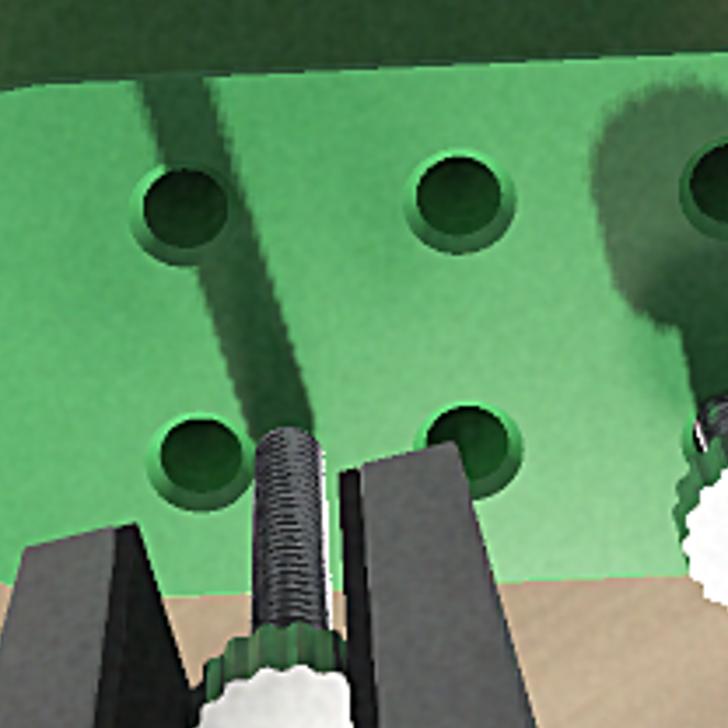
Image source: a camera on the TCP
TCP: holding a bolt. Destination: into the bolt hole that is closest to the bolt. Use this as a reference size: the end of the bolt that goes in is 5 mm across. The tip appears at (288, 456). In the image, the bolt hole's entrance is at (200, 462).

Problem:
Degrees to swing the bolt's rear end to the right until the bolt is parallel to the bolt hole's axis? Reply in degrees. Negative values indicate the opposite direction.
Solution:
0
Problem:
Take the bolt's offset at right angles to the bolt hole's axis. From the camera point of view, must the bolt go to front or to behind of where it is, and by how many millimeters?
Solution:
To behind, 1.2 mm
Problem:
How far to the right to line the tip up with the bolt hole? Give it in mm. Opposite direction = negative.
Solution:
-6.1
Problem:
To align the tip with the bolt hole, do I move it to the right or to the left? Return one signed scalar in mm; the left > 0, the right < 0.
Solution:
6.1
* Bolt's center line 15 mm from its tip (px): (290, 582)
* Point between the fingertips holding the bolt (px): (288, 661)
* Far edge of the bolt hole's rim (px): (200, 500)
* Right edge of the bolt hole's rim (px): (242, 463)
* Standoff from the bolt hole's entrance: 1.1 mm
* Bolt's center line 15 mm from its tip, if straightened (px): (290, 582)
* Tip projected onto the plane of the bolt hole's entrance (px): (288, 448)
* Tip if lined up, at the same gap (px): (200, 470)
